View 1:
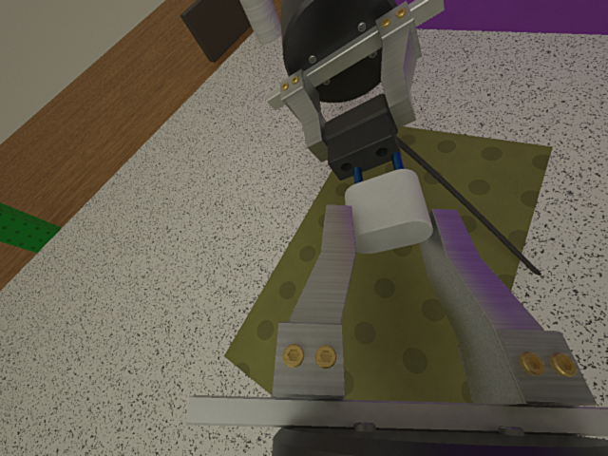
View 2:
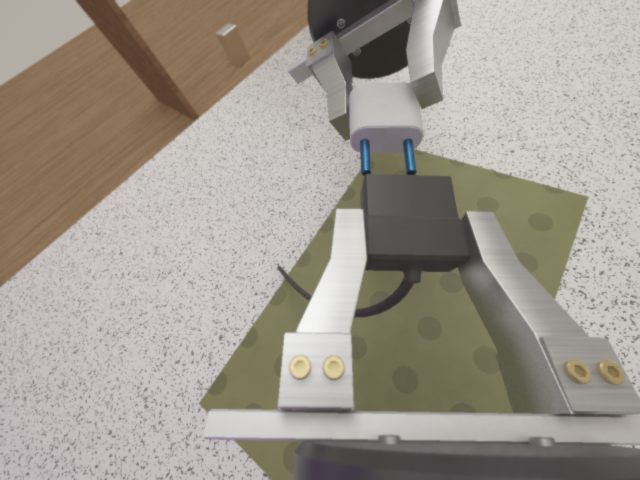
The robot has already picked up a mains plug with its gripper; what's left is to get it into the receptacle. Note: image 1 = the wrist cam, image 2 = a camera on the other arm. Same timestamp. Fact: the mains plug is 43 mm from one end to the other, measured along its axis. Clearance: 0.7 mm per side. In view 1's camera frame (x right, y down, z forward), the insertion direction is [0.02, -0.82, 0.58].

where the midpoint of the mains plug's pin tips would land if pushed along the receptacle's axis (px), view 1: (374,155)
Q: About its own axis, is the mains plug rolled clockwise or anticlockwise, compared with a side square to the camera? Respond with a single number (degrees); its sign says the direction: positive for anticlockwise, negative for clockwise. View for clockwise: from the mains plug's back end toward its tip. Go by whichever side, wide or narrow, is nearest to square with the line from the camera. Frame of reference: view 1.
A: +11
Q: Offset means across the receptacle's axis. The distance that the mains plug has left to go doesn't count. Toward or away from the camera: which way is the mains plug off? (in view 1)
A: Toward the camera
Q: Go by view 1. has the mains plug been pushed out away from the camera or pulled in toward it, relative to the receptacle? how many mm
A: pulled in toward the camera, 2 mm
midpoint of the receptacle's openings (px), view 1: (363,160)
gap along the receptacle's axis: 5 mm
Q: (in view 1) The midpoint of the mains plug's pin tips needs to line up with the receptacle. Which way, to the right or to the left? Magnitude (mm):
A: 5 mm left
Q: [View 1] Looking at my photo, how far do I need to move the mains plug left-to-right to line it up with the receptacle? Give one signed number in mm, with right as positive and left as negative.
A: -5 mm
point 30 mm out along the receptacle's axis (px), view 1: (370,207)
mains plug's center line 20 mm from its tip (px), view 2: (385,136)
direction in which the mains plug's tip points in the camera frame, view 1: [0.02, -0.82, 0.58]
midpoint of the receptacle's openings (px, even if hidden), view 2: (403,184)
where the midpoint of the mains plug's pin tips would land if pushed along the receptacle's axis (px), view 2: (389,184)
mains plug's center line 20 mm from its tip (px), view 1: (381,193)
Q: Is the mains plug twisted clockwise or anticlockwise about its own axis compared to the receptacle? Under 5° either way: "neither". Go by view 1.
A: neither
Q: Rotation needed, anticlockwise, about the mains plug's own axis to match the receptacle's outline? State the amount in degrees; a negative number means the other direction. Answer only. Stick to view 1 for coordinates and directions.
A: +2
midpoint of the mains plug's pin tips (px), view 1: (375,162)
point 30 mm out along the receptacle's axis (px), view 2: (397,128)
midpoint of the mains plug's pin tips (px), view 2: (388,173)
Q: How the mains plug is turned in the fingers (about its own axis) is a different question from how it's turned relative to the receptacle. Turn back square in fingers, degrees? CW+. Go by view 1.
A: +31°
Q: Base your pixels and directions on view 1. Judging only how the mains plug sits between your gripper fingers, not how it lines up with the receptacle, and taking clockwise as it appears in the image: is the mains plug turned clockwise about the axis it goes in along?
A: No
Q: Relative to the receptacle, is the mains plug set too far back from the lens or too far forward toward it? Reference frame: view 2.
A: Too far forward toward the lens, 2 mm.
